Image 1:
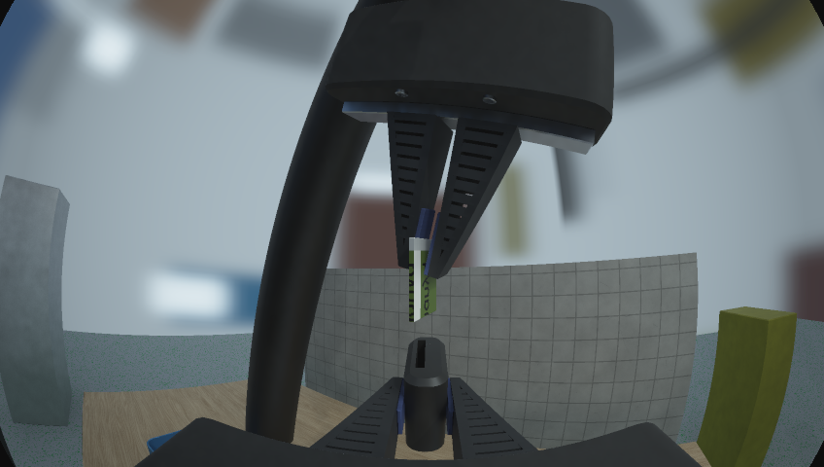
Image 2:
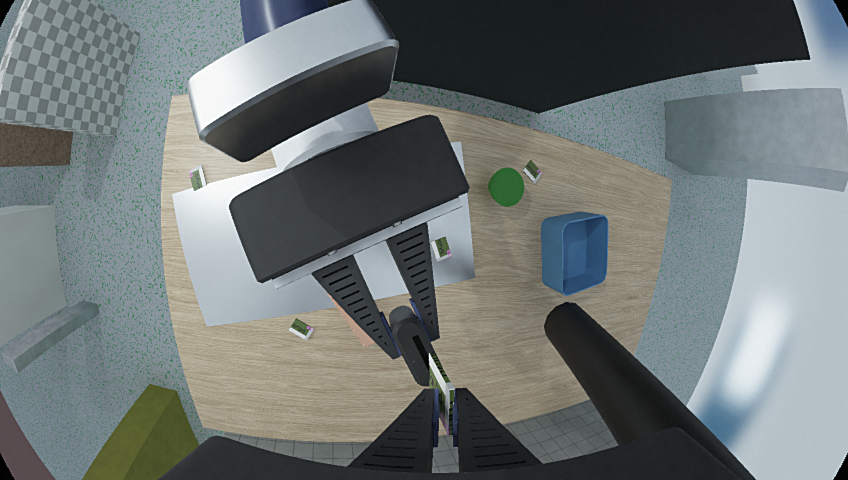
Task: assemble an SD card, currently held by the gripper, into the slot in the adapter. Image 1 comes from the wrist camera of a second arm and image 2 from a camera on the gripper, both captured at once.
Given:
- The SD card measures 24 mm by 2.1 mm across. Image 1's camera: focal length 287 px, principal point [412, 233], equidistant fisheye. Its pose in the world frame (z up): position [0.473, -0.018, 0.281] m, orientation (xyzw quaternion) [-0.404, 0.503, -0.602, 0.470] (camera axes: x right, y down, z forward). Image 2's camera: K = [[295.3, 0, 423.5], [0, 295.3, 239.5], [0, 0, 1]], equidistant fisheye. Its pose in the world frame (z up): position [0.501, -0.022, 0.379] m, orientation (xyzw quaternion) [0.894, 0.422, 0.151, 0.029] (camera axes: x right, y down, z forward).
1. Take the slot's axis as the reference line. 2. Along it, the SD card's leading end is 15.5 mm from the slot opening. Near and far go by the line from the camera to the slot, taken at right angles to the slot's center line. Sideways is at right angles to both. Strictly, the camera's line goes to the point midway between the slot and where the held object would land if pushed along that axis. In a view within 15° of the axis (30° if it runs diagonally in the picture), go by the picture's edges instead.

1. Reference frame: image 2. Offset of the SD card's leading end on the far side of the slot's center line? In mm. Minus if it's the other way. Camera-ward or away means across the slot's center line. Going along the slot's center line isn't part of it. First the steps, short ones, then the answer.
Image 2: leading end at [431, 374], slot at [424, 356]
Image 1: leading end at [423, 315], slot at [420, 352]
Let g be the gap along the axis, d the offset away from image 2's camera, and s the offset to the right in image 2
s ≈ -1.1 mm
In image 2 it looks 9.2 mm out along the axis: 0.38 g + 0.92 d + 0.01 s = 9.2
In image 1 it looks 15.4 mm out along the axis: 0.89 g + 0.46 d + 0.01 s = 15.4
Solving: g = 15.4 mm, d = 3.6 mm
Answer: 3.6
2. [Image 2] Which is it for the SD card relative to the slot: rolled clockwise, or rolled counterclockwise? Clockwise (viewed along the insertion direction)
Clockwise
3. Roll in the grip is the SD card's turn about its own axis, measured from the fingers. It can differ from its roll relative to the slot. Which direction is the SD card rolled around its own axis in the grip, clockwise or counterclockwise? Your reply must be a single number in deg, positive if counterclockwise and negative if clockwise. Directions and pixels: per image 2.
-2
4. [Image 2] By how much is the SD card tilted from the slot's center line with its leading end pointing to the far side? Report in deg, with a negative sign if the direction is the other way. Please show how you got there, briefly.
Leading end at [431, 374]
30 mm back along its center line: [449, 410]
If it were straight, that would be at [446, 403]
The difference has a component of 8.0 px to the far side
At about 2.07 px/mm, that's 8.0 / 2.07 = 3.9 mm
Its tail end leans asin(3.9 / 30) = 7° that way, so its leading end points to the near side
Answer: -7
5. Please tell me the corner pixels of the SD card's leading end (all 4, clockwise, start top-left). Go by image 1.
[408, 321], [431, 310], [436, 310], [413, 322]
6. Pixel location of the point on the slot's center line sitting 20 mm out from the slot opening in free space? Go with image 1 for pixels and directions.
[420, 308]
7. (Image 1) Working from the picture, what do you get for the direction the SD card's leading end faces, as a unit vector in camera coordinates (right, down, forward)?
[0.00, 1.00, -0.07]
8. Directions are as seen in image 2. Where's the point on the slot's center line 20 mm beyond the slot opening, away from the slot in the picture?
[432, 370]
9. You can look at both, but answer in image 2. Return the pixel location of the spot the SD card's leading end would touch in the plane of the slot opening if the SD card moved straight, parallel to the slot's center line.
[425, 362]
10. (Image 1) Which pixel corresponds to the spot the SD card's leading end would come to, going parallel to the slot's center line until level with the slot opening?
[423, 348]
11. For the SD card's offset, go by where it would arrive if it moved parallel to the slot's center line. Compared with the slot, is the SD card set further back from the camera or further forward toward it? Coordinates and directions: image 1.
Further back
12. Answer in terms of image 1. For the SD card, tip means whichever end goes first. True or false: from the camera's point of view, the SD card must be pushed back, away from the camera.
False
